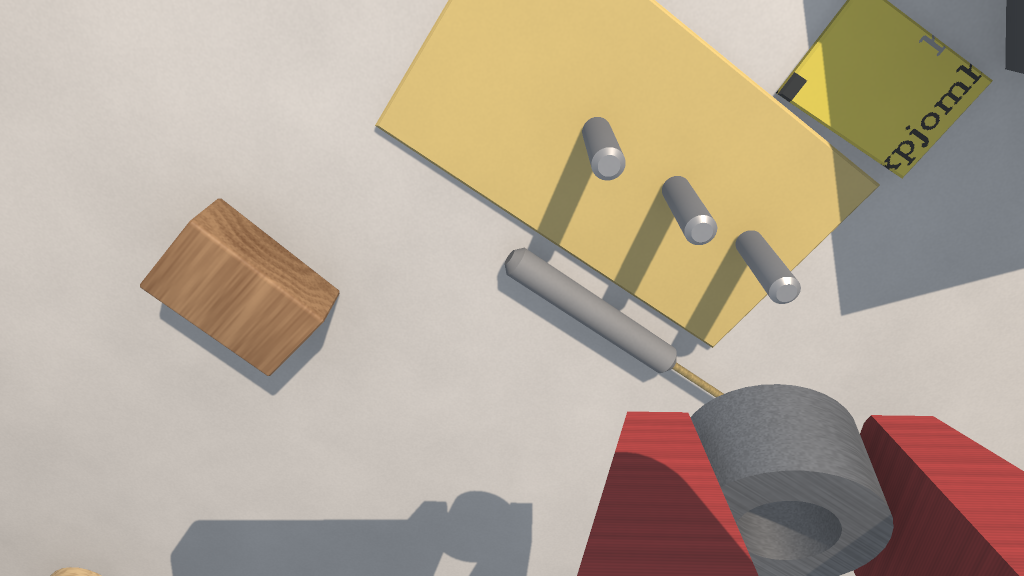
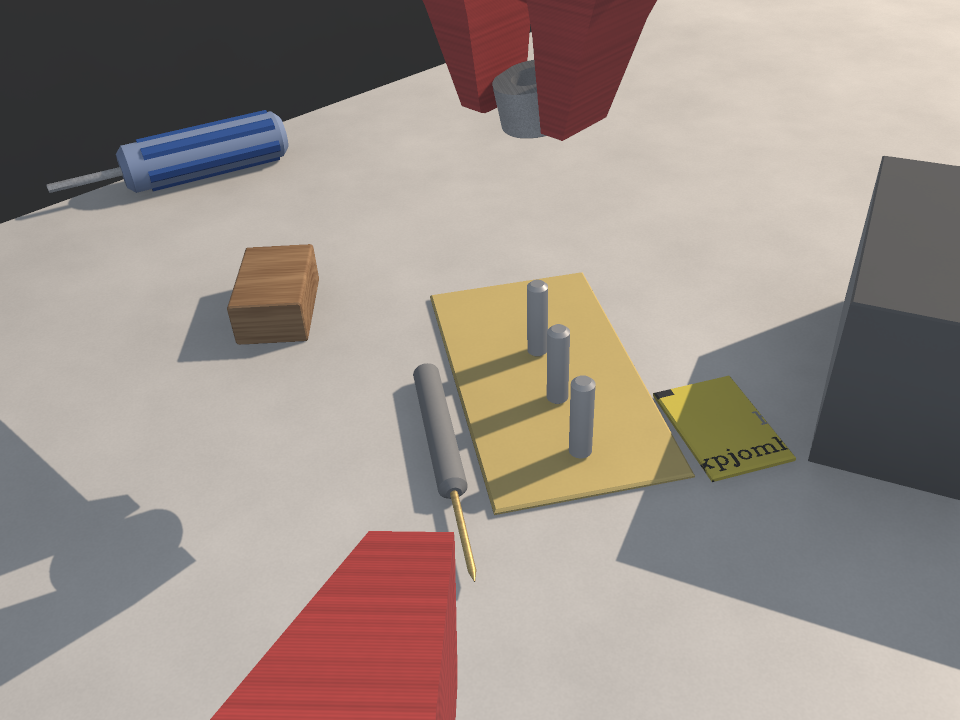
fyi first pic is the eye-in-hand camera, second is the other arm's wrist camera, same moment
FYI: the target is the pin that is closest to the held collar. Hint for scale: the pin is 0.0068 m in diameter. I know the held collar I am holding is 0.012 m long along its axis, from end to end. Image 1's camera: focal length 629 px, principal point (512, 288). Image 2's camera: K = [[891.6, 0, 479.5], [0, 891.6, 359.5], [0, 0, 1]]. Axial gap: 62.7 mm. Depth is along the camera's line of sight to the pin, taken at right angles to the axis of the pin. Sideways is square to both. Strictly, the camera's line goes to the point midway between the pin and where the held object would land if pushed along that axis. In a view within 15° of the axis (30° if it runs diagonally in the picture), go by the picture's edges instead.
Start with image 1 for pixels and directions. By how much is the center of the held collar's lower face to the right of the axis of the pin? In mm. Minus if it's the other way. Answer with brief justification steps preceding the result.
Leading end at (765, 442), pin at (702, 232)
Gap along the axis ≈ 62.7 mm
Pushed straight on, it lands at (665, 232)
Its miss has a component of 31.8 px left
Scale that way ≈ 5.05 px/mm
Offset = 31.8 / 5.05 = 6.3 mm
So: -6.3
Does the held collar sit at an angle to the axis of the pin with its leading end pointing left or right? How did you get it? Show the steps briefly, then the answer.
Leading end at (765, 442)
10 mm back along its center line: (783, 516)
If it were straight, that would be at (797, 508)
The difference has a component of 16.5 px left
At about 9.85 px/mm, that's 16.5 / 9.85 = 1.7 mm
Its rear end leans asin(1.7 / 10) = 10° that way, so its leading end points right
So: right
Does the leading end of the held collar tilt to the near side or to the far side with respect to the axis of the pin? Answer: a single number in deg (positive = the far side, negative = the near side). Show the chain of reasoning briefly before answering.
If it were straight, the held collar would be seen about 46° from end-on
It's seen about 50° from end-on
Its rear end leans 50 - 46 = 4° to the far side, so its leading end points to the near side
So: -4
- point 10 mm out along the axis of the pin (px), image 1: (714, 253)
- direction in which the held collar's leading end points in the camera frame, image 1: [0.14, -0.59, 0.80]
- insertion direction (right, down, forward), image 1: [0.03, -0.47, 0.88]
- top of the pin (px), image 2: (558, 328)
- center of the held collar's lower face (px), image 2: (539, 119)
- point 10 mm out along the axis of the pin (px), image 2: (559, 300)
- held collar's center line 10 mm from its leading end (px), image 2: (532, 82)
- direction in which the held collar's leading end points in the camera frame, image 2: [0.22, 0.74, 0.63]
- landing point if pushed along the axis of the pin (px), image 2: (539, 318)
